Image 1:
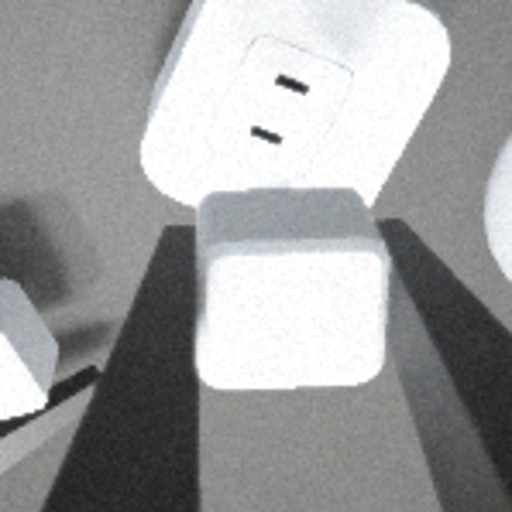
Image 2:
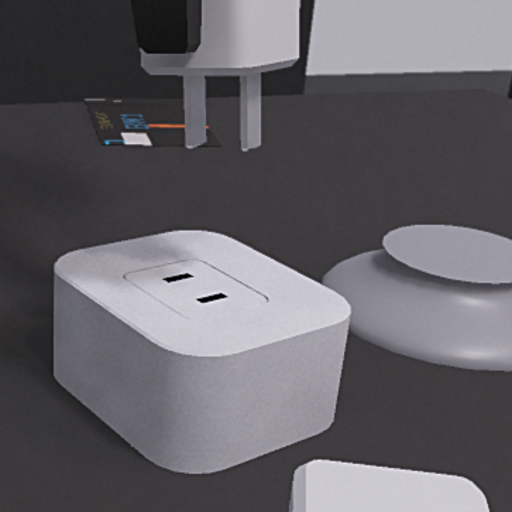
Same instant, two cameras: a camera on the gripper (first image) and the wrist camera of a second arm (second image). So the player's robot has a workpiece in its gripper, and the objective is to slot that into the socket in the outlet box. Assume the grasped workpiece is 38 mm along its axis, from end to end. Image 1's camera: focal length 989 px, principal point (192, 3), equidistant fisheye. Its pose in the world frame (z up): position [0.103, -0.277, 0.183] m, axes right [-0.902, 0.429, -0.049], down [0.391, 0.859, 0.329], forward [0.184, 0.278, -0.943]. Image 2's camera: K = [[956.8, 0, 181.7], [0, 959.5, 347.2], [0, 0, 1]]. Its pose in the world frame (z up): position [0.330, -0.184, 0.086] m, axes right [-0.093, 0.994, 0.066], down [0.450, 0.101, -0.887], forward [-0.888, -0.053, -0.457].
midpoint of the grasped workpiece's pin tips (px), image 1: (272, 216)
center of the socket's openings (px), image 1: (279, 110)
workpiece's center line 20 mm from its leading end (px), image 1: (282, 265)
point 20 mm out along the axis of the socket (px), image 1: (282, 156)
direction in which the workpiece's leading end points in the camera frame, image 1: [0.00, -0.19, 0.98]
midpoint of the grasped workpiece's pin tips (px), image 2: (223, 147)
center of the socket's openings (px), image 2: (194, 287)
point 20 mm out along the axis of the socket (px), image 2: (201, 202)
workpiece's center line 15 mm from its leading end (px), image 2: (221, 71)
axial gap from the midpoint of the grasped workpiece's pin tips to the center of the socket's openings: 33.5 mm
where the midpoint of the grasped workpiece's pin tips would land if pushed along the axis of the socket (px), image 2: (210, 296)
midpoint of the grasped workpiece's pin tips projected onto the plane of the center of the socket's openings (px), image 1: (269, 132)

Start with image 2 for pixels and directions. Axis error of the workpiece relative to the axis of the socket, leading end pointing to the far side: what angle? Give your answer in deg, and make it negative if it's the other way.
-6.5

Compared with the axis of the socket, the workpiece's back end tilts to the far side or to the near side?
far side

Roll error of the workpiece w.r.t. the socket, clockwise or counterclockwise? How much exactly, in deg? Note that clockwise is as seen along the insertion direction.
24.0° counterclockwise

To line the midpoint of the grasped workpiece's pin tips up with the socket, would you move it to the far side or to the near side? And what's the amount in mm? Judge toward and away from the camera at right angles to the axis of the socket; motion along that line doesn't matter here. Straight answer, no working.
4.1 mm to the far side

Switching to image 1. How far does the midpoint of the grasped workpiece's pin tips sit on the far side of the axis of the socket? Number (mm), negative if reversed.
4.9
